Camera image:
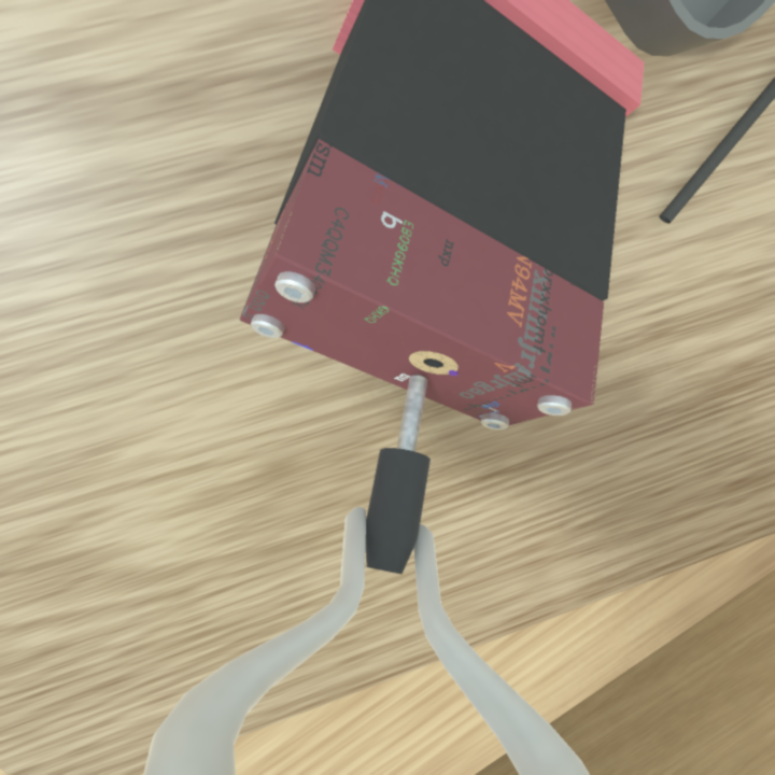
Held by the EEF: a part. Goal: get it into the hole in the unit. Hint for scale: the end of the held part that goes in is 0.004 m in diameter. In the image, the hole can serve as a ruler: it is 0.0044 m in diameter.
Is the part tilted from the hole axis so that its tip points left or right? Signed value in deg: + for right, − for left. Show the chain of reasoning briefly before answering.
Tip at (419, 376)
30 mm back along its center line: (394, 513)
If it were straight, that would be at (387, 511)
The difference has a component of 7.4 px right
At about 5.0 px/mm, that's 7.4 / 5.0 = 1.5 mm
Its back end leans asin(1.5 / 30) = 3° that way, so its tip points left
Answer: -3
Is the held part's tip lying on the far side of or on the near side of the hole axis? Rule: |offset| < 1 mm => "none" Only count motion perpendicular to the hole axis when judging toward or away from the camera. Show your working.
Tip at (419, 376), hole at (433, 363)
Gap along the axis ≈ 0.5 mm
Pushed straight in, it lands at (419, 374)
Its miss has a component of 14.1 px to the far side
Scale that way ≈ 1.87 px/mm
Offset = 14.1 / 1.87 = 7.5 mm
Answer: far side
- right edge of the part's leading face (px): (425, 377)
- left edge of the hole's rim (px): (423, 360)
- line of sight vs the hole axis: 66°
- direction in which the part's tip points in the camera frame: [0.19, -0.92, 0.34]
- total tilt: 3°
